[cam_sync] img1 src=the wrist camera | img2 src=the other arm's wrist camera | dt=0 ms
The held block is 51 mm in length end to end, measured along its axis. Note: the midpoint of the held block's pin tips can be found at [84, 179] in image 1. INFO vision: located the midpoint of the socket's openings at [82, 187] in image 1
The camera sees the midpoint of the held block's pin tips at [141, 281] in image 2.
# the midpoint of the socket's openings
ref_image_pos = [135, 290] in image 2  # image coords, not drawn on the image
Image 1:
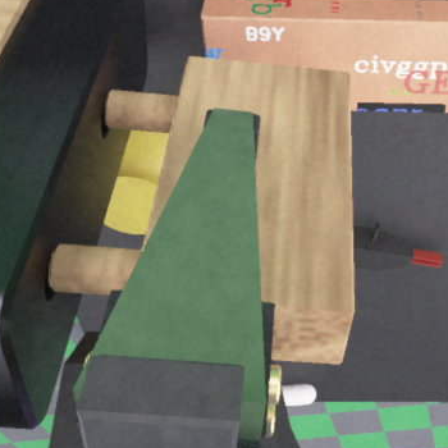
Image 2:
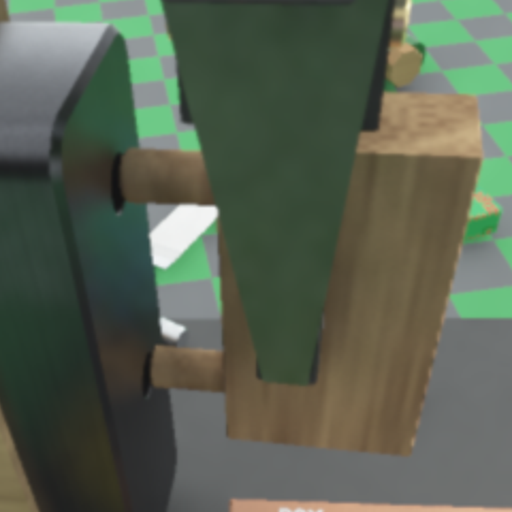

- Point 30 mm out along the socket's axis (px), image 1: [237, 200]
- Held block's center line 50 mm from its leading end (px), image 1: [342, 201]
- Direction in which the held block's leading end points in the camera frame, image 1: [-0.99, -0.09, -0.08]
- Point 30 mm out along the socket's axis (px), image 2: [308, 302]
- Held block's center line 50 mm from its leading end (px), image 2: [435, 301]
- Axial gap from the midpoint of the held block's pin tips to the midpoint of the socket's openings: 1 mm
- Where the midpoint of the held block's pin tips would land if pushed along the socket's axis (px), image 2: [138, 281]
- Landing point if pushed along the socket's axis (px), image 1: [80, 179]
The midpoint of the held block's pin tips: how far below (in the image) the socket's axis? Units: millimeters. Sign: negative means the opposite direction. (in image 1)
-2
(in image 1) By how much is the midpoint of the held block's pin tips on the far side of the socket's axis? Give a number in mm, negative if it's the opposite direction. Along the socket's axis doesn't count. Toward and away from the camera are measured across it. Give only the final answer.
-2
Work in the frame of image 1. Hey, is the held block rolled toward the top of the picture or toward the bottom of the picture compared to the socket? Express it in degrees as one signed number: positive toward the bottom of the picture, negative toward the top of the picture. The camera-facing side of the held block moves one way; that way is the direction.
0
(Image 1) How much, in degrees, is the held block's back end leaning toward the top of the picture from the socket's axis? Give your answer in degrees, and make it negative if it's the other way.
0
